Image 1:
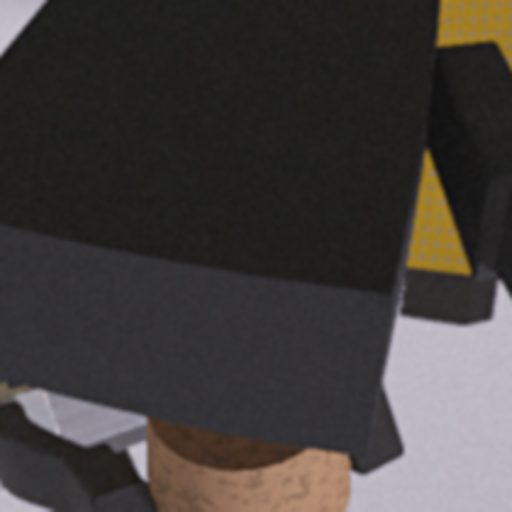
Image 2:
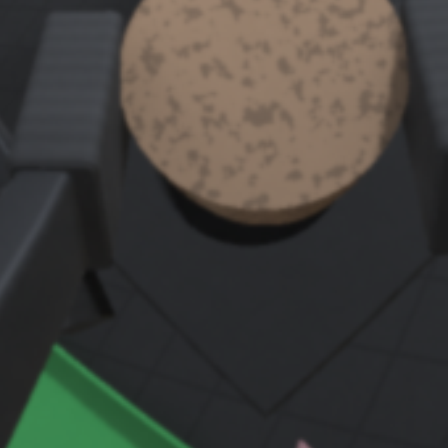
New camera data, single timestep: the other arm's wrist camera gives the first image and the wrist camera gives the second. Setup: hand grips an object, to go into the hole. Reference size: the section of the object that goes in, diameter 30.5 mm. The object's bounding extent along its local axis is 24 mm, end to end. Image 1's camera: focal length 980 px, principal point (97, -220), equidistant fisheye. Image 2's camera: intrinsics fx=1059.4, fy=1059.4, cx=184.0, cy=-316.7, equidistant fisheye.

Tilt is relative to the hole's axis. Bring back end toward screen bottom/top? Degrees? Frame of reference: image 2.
Toward screen bottom, 5°
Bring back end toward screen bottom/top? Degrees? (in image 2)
Toward screen bottom, 5°
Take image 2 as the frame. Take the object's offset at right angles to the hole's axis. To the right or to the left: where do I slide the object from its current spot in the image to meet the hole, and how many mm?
To the left, 2.9 mm
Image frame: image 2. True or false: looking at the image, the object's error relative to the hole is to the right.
True
